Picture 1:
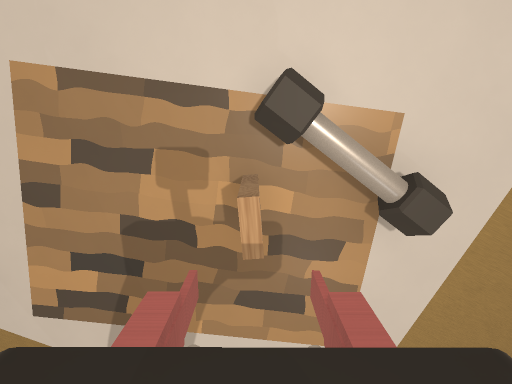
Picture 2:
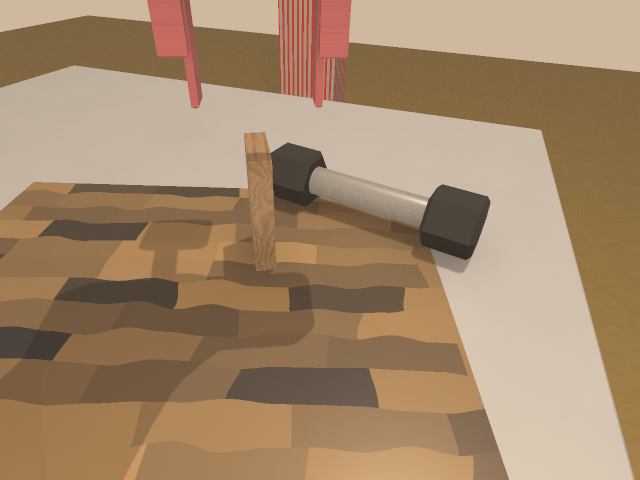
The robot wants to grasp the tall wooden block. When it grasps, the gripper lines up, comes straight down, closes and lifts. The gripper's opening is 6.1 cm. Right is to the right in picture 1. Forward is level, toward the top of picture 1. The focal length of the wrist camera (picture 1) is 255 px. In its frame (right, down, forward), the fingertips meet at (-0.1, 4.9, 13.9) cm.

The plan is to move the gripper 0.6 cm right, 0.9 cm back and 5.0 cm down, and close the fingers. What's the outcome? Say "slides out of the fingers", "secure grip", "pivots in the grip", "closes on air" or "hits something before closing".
secure grip

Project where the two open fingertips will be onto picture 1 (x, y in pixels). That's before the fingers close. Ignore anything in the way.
(222, 254) and (304, 255)
